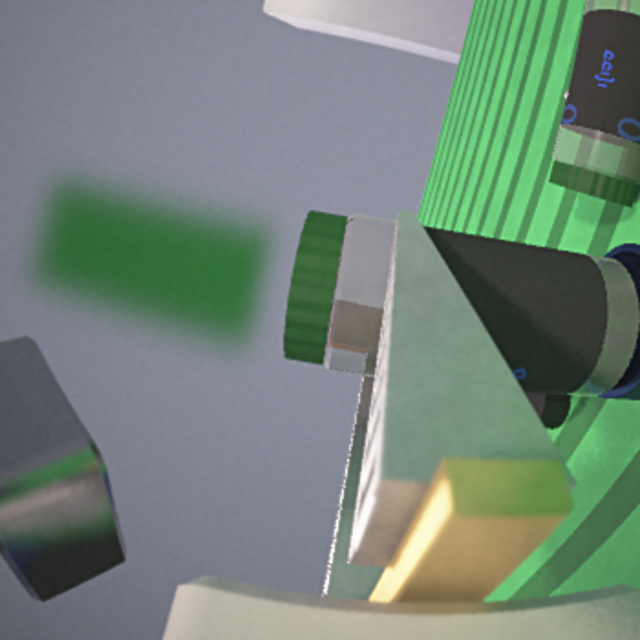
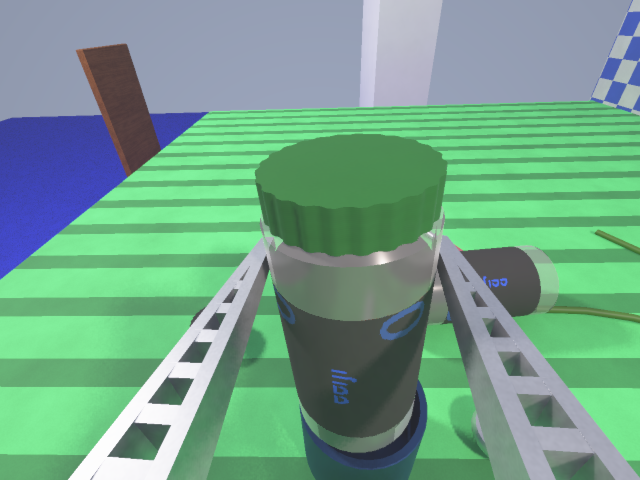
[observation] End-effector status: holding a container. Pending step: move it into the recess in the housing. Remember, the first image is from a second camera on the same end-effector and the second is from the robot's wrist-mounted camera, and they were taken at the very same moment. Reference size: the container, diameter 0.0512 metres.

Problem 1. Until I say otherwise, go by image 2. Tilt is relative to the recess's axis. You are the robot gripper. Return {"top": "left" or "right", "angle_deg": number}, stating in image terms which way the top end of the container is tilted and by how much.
{"top": "left", "angle_deg": 2.8}
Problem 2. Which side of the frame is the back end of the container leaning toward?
Left
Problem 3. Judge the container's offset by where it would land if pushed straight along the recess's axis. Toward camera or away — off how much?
1.2 mm toward the camera.
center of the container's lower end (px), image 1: (601, 327)
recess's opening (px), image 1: (614, 320)
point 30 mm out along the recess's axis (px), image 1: (546, 308)
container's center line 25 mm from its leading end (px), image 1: (543, 320)
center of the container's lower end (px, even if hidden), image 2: (355, 391)
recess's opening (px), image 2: (362, 396)
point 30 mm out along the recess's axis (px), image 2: (365, 357)
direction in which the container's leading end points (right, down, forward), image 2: [0.08, 0.82, 0.57]
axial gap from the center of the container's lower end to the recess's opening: 4.8 mm
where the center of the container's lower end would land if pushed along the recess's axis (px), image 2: (354, 397)
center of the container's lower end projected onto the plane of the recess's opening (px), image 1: (611, 328)
